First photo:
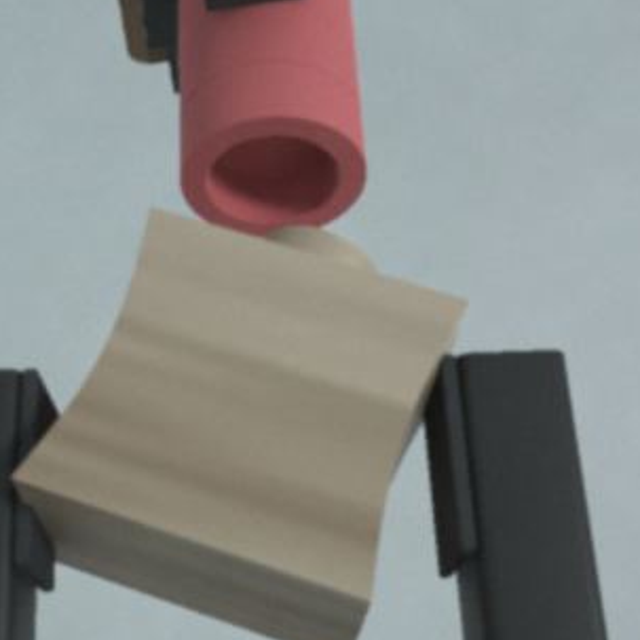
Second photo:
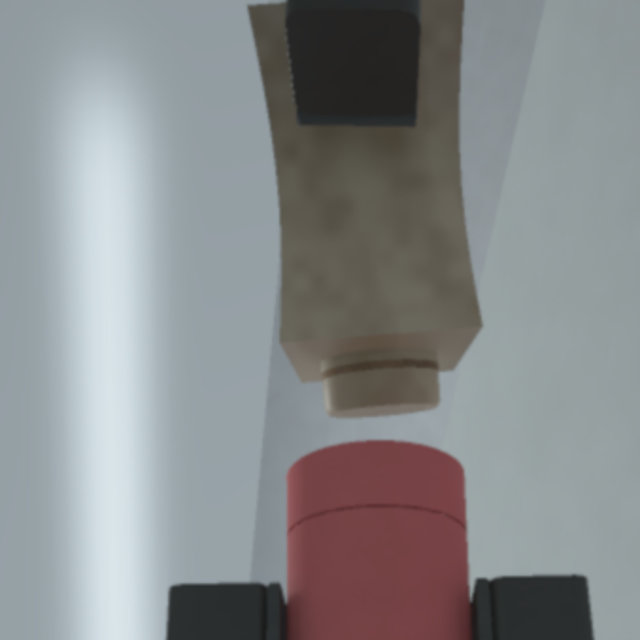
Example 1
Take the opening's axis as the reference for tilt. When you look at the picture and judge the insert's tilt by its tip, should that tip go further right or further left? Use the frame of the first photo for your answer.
The tip should go further left.
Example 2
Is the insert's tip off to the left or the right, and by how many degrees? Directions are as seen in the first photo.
The right, 22°
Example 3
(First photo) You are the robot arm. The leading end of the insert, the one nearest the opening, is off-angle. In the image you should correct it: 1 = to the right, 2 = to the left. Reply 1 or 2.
2
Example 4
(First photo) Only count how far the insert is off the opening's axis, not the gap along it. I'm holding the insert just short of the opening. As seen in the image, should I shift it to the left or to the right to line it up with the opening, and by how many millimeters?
To the left, 4.7 mm
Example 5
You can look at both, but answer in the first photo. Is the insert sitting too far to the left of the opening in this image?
No
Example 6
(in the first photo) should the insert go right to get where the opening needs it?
no
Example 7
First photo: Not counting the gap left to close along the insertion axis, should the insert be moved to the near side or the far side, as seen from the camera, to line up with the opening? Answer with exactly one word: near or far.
near
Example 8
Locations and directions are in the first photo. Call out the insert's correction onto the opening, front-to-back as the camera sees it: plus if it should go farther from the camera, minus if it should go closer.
-1.6 mm
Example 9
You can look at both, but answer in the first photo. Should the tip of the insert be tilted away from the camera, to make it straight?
No
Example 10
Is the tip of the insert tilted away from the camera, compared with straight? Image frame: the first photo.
Yes
